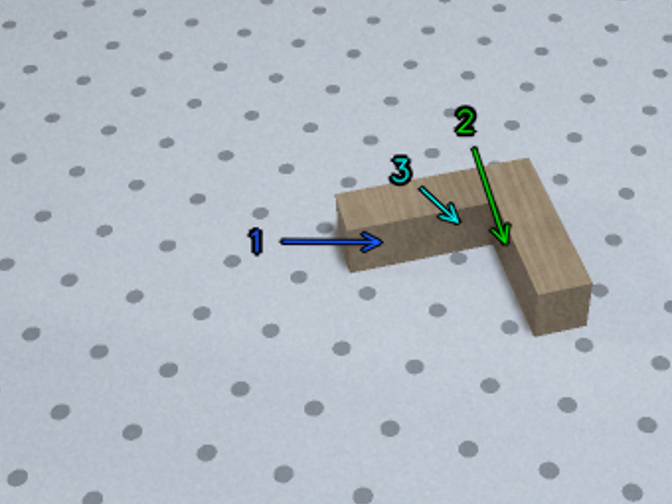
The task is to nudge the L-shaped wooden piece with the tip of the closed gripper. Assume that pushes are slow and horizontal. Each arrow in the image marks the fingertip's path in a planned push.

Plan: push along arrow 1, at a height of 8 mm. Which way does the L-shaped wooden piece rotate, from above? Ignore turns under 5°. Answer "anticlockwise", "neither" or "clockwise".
neither
